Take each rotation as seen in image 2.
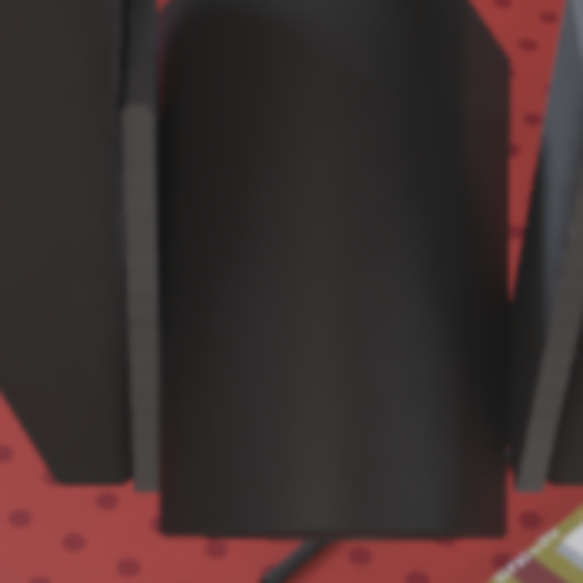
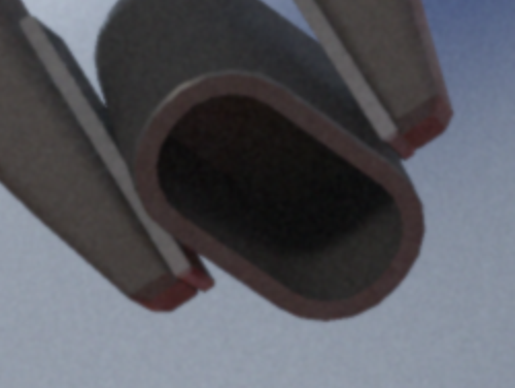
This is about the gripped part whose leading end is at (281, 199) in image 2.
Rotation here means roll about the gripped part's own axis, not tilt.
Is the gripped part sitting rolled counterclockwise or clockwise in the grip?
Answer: Counterclockwise
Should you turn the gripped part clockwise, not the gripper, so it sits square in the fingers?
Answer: Yes
